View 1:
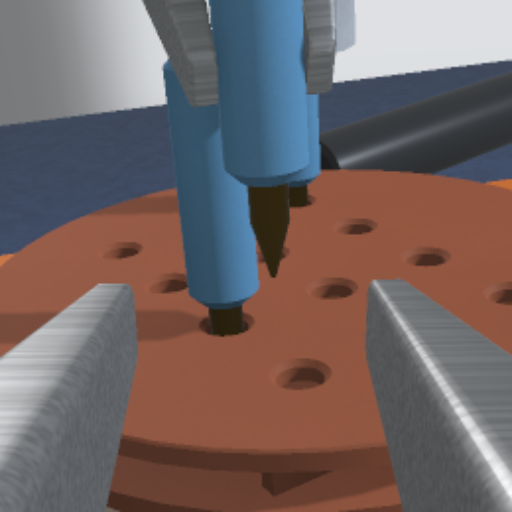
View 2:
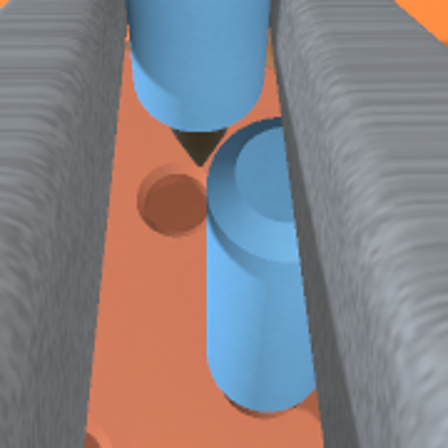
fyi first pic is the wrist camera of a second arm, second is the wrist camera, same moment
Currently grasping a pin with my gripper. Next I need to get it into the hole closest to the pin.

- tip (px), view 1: x=273, y=276
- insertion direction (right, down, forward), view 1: [0.08, 0.88, 0.47]
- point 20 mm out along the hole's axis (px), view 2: x=172, y=107
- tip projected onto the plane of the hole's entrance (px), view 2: x=200, y=225
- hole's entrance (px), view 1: x=300, y=373
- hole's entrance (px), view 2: x=177, y=199
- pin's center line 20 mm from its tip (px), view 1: x=264, y=136
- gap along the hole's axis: 14.5 mm

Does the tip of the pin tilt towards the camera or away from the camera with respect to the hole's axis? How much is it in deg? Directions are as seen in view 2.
0°
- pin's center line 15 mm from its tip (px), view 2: x=198, y=83

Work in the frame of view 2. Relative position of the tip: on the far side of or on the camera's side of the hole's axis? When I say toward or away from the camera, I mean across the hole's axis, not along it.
camera's side
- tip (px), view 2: x=200, y=163

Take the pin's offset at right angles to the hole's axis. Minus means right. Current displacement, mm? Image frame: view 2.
-2.5 mm

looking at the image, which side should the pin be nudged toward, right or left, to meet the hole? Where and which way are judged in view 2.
left
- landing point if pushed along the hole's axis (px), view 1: x=279, y=365
